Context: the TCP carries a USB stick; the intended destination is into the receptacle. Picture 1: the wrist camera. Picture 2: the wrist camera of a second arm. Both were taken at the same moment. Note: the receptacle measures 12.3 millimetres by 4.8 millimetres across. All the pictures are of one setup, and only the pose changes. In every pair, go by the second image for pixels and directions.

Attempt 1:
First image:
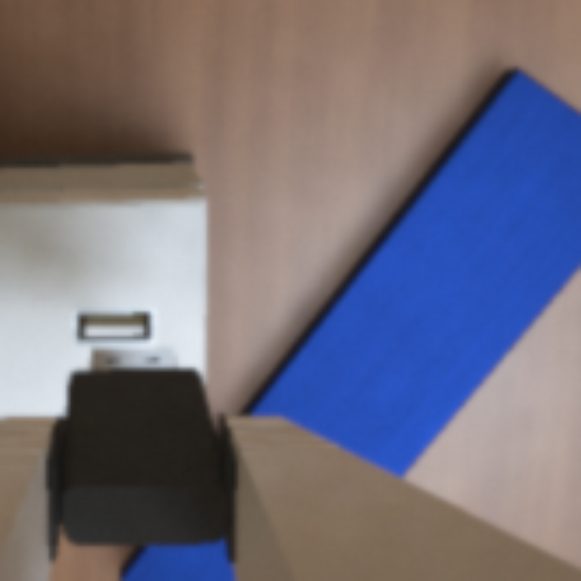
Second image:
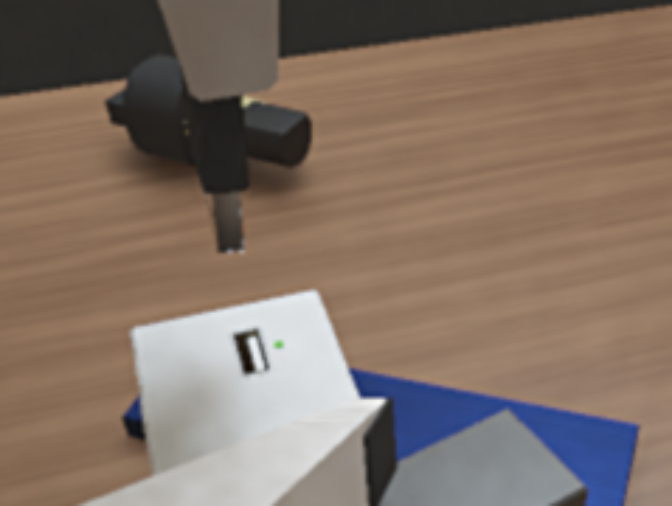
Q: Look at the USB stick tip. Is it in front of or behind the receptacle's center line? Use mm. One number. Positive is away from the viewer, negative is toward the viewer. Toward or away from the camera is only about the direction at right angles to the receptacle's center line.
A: 3.1
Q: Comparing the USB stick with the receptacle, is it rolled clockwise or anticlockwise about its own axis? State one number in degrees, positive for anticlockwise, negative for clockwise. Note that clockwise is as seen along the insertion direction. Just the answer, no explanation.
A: 0.0
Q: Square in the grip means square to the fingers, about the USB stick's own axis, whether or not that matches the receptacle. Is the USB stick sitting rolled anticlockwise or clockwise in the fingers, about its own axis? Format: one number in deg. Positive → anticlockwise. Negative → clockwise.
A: -0.1
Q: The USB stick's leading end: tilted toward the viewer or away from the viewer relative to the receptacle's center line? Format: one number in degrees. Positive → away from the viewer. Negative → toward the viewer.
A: -2.0
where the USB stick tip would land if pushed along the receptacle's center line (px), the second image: (249, 340)
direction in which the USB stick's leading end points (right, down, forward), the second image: [-0.09, 0.76, 0.65]
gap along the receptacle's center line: 23.4 mm

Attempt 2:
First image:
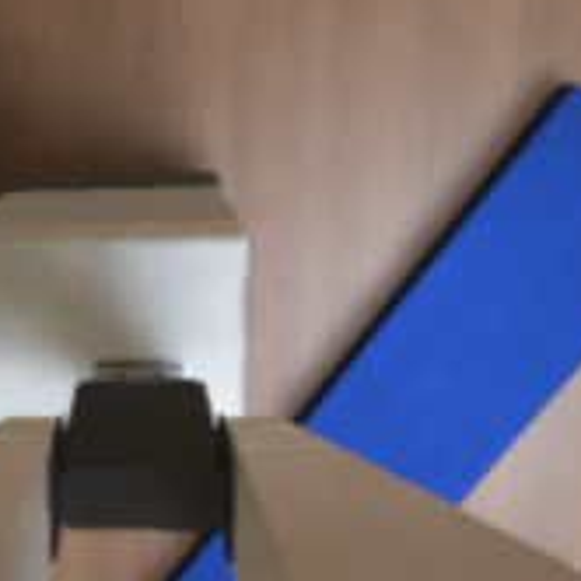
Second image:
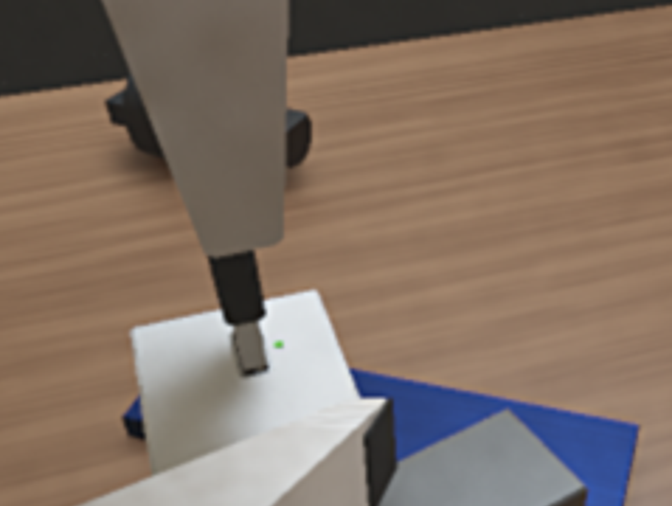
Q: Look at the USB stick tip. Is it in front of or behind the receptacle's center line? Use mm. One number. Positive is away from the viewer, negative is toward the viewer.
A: 0.0
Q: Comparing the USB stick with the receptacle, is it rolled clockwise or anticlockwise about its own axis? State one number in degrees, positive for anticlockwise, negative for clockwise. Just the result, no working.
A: 0.0
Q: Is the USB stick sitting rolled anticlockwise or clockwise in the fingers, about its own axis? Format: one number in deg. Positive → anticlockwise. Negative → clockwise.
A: 0.0
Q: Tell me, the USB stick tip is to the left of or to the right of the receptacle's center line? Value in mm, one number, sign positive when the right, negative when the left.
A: 0.0
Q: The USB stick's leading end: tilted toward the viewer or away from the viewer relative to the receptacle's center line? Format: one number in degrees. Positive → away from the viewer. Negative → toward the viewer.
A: 0.0
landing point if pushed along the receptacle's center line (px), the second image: (250, 351)
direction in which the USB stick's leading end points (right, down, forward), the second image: [0.00, 0.72, 0.69]
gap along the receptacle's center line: 0.9 mm

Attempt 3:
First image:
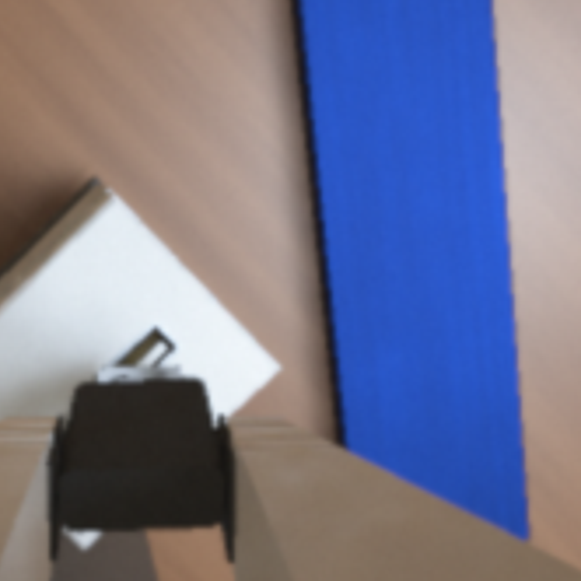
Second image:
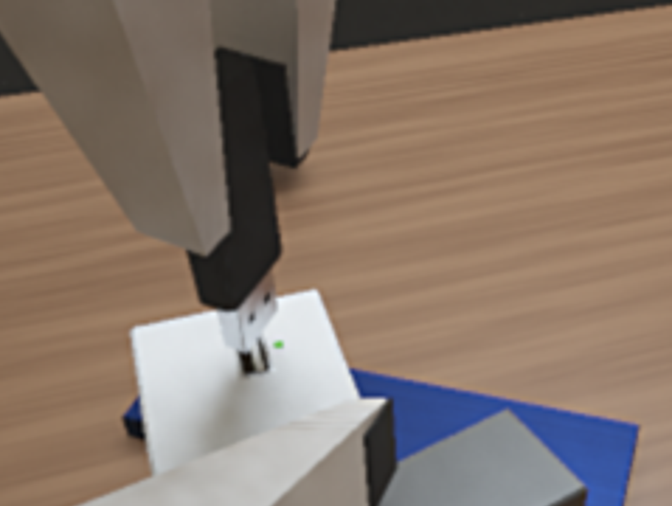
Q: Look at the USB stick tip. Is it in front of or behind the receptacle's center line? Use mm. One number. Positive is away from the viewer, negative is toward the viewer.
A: -0.9
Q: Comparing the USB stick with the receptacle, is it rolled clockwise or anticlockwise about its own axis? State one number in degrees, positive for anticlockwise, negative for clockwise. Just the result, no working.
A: -40.6
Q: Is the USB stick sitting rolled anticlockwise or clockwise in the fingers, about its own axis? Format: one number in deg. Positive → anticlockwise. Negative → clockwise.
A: 2.4
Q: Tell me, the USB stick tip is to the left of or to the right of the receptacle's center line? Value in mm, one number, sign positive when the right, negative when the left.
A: 1.1
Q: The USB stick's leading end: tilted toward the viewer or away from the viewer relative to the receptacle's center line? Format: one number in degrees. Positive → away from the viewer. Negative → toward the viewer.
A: 5.9
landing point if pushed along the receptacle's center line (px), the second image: (257, 353)
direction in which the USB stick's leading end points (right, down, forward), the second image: [-0.04, 0.65, 0.76]
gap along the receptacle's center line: 6.1 mm

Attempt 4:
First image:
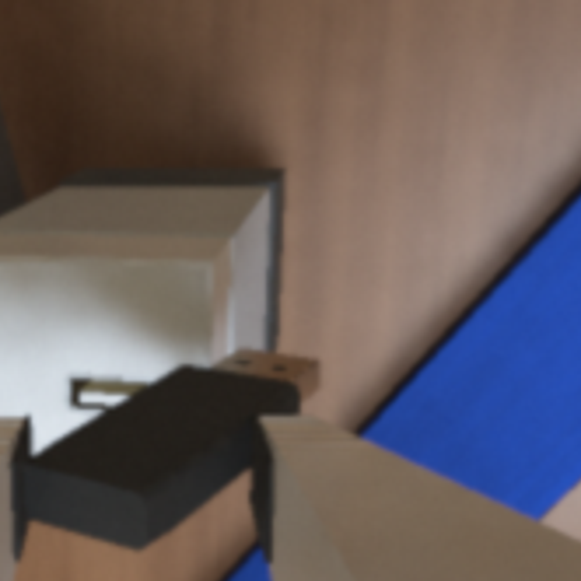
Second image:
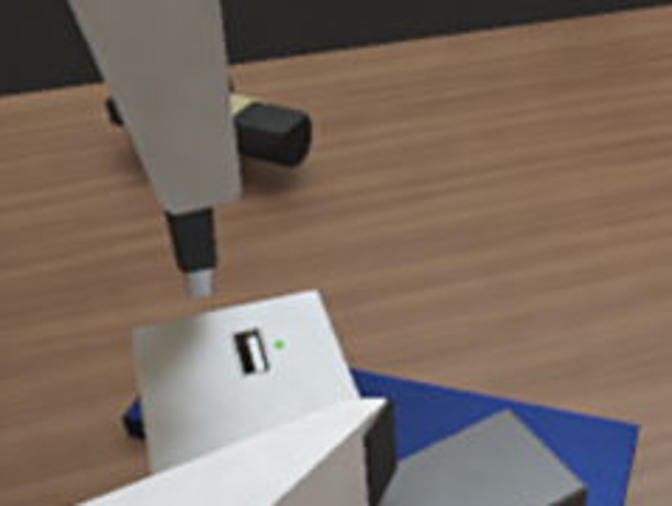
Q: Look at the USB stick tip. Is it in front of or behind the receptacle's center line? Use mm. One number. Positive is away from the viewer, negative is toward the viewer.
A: 24.5
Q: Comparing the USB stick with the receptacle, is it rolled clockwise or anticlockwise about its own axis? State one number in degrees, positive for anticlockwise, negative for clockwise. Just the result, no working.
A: 0.6
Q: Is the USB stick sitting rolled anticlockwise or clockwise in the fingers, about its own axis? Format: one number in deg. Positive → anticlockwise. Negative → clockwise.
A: 2.0
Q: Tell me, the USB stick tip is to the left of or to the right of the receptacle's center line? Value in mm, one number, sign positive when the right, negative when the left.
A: -6.7
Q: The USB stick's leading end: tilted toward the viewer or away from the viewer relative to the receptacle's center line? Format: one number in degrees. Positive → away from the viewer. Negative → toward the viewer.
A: 20.4
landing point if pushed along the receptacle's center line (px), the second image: (197, 282)
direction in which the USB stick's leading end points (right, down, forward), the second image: [-0.19, 0.46, 0.87]
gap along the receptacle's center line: 2.5 mm

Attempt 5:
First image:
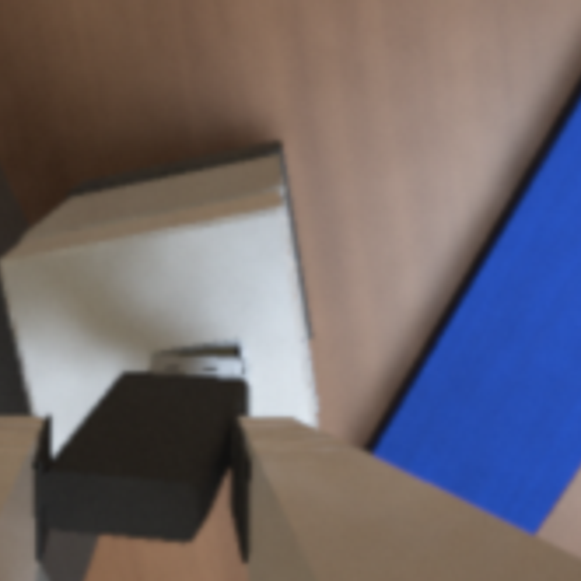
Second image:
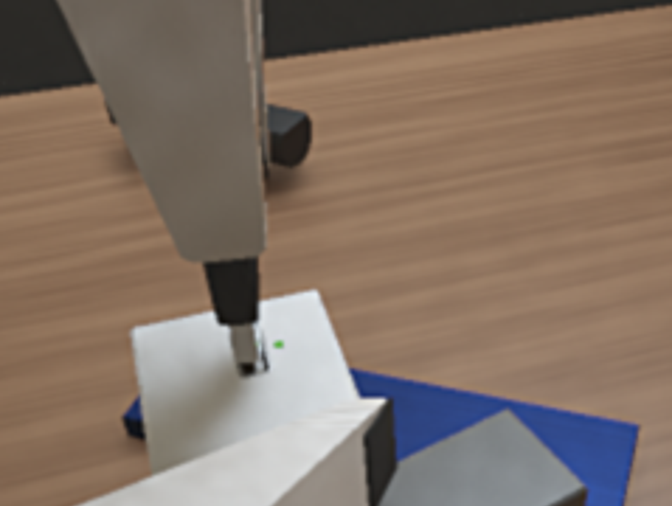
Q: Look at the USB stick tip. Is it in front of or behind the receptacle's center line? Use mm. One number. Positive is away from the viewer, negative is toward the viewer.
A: 0.0
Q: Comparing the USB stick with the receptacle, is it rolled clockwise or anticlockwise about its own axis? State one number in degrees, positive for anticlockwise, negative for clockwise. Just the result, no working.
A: -10.6
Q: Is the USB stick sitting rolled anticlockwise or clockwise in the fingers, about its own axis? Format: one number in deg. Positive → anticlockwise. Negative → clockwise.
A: 0.3
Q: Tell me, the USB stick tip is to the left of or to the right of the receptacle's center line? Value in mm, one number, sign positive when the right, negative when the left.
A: 0.0
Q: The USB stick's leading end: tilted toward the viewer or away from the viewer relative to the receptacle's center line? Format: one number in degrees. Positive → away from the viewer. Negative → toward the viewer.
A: 7.0
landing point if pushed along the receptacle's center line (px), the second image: (250, 351)
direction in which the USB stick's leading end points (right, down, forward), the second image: [-0.05, 0.63, 0.77]
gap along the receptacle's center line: 3.0 mm

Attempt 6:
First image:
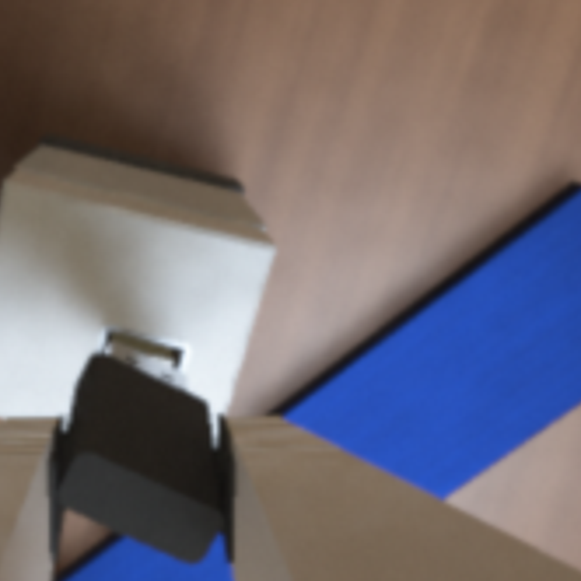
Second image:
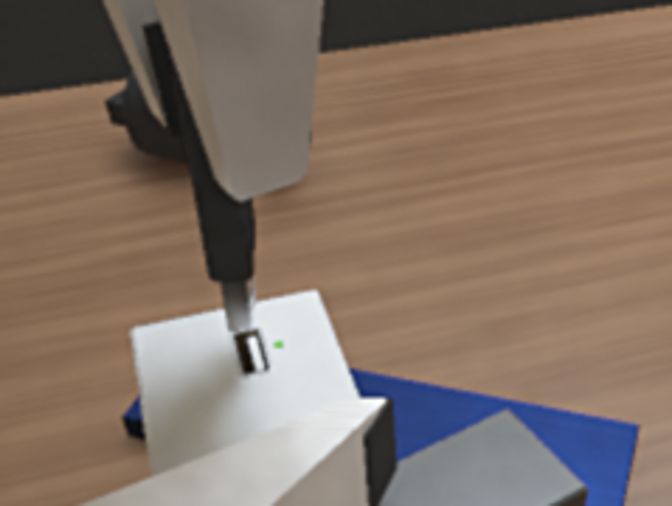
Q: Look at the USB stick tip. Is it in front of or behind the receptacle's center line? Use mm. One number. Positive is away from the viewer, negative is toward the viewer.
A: 0.0
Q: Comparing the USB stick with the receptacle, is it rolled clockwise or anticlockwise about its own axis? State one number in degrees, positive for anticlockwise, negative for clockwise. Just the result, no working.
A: -11.5
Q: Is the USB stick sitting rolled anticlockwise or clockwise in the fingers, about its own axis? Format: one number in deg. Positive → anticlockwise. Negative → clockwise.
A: -26.5
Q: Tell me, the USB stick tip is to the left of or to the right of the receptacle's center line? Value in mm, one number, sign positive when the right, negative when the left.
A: 0.0
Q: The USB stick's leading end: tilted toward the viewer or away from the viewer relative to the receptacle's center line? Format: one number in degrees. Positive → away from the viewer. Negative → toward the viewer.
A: -0.5
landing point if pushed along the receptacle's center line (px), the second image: (251, 351)
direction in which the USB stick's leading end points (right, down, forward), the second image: [-0.05, 0.73, 0.68]
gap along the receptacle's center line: 9.6 mm
